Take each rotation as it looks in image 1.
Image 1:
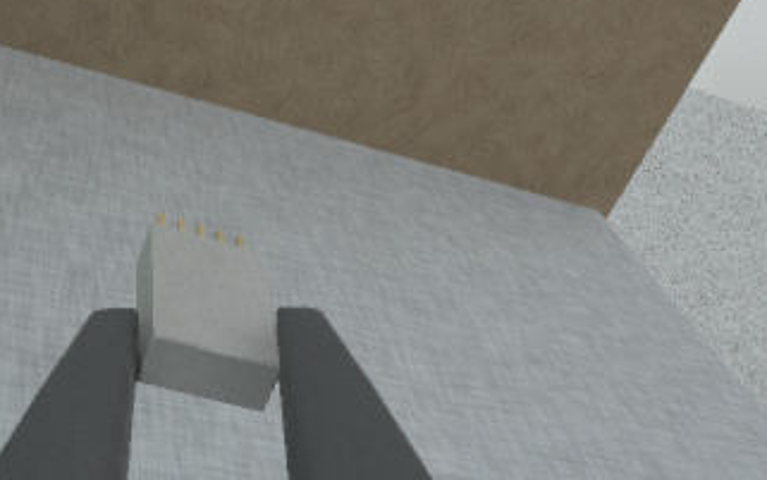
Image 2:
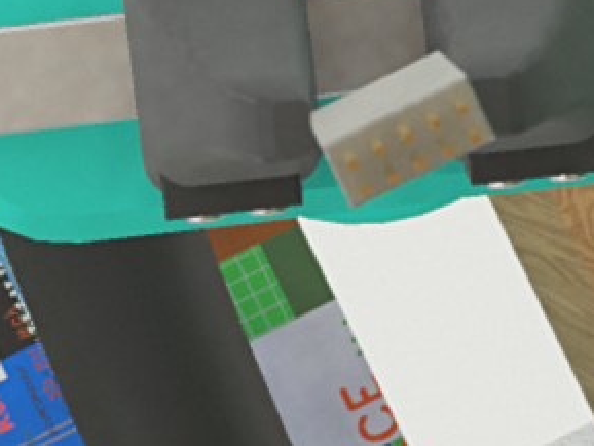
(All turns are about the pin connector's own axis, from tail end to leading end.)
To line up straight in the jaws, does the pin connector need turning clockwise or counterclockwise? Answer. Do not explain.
Counterclockwise
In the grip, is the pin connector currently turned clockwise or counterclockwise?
Clockwise
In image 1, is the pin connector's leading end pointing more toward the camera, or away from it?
Away
